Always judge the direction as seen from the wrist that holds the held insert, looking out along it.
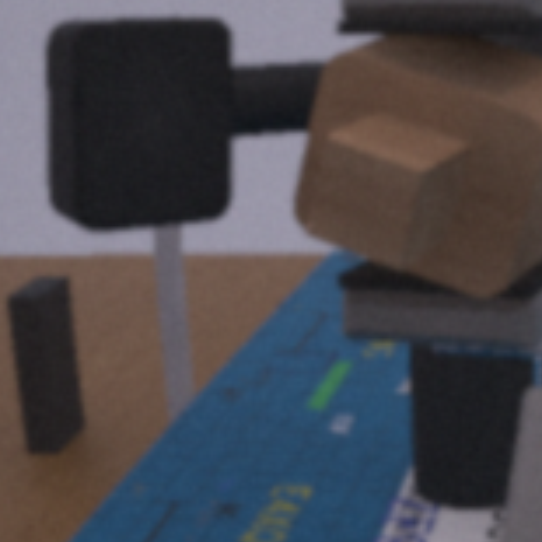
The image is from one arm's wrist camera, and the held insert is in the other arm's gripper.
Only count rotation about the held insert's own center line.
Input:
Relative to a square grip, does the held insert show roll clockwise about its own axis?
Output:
No

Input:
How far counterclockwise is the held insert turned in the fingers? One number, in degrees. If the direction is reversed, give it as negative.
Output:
17
